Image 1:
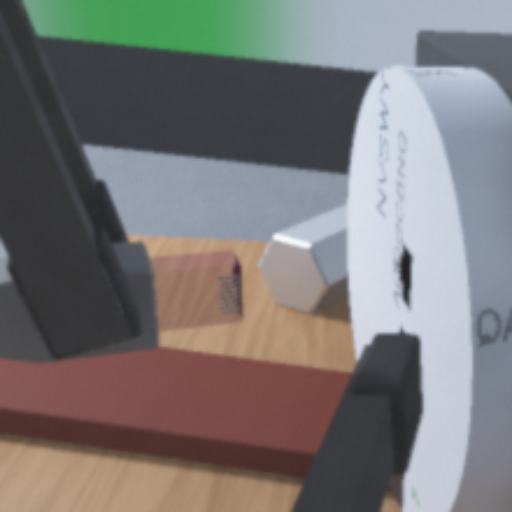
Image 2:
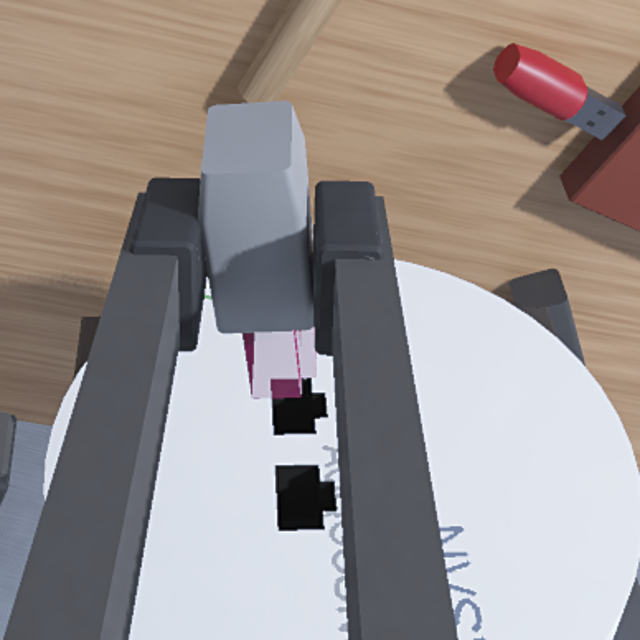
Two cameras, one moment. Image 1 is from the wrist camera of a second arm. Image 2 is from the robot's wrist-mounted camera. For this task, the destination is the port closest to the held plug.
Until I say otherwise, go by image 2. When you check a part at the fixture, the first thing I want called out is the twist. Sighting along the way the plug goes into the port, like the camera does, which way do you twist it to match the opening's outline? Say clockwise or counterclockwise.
counterclockwise
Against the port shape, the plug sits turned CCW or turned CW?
CW
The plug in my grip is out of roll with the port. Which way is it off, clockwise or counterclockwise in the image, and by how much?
Clockwise, by 3°.
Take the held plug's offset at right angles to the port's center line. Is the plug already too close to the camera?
Yes
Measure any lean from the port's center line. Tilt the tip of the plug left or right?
Left
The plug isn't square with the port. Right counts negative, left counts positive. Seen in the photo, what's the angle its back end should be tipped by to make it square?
-5°
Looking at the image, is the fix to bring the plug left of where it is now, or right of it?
The fix is to bring it right.
